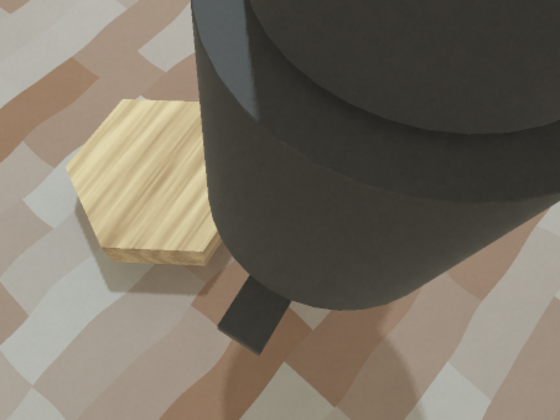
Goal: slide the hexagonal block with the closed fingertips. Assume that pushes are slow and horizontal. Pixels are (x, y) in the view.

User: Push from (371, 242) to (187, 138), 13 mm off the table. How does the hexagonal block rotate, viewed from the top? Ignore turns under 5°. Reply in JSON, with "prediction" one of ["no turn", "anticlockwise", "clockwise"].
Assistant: {"prediction": "anticlockwise"}

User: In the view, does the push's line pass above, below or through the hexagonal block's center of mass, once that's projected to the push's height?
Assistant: Above it

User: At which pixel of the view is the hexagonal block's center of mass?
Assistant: (163, 180)

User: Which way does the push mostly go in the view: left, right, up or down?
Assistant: left
